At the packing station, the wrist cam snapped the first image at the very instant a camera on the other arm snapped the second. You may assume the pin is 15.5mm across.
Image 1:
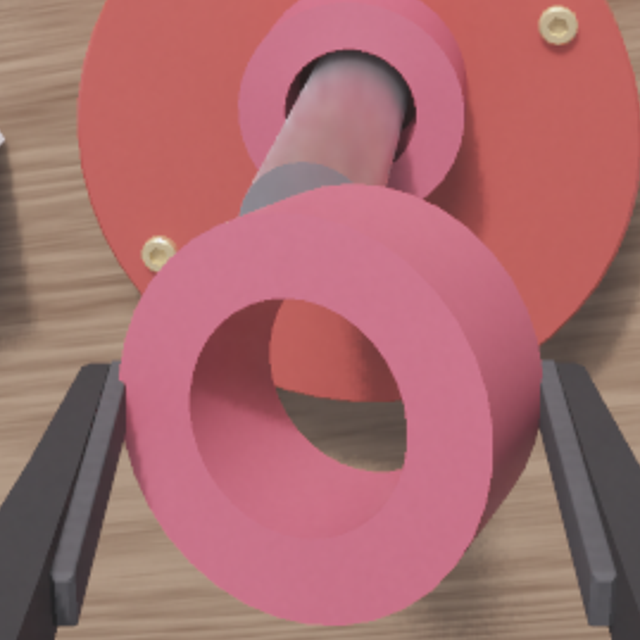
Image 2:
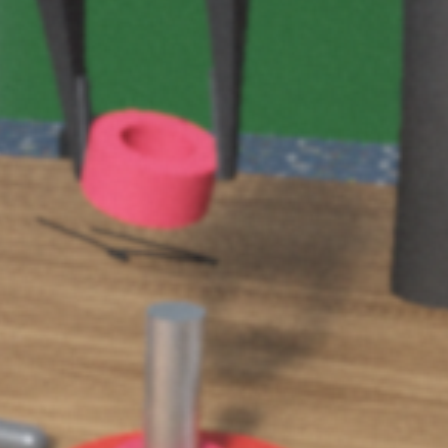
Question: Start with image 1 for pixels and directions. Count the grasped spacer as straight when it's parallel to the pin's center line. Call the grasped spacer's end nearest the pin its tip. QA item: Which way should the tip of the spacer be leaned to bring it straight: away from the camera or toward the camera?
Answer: The tip should be leaned 5° toward the camera.
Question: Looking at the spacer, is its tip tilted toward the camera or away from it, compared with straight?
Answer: away
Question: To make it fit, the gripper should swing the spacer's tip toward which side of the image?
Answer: Left
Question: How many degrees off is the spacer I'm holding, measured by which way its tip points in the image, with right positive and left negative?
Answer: 18°
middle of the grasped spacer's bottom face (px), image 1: (365, 365)
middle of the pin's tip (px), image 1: (305, 226)
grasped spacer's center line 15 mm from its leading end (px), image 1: (296, 417)
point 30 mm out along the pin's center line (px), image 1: (257, 348)
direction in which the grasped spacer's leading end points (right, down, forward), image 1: [0.40, -0.02, 0.92]
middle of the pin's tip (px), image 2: (175, 311)
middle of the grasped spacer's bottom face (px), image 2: (145, 193)
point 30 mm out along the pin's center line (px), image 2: (179, 199)
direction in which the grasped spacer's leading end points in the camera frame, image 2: [-0.17, 0.83, 0.53]
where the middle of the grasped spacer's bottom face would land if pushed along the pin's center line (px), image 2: (142, 303)
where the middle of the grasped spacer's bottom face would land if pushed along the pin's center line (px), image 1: (393, 239)
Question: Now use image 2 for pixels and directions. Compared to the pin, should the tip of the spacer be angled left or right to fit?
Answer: Right.
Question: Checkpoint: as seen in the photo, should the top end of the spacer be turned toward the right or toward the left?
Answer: left
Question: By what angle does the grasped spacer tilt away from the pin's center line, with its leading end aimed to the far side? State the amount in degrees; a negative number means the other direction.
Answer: 16
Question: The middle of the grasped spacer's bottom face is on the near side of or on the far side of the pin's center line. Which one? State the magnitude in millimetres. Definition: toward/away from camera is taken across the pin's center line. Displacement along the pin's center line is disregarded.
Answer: far side, 5.1 mm
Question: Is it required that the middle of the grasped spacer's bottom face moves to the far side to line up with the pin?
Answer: no
